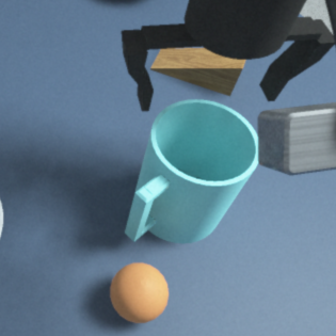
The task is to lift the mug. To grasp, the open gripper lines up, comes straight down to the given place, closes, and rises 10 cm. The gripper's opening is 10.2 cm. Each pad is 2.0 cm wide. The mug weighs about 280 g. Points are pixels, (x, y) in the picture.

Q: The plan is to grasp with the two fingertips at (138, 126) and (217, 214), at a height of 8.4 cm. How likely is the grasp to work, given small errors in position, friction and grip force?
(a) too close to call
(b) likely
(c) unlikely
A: a
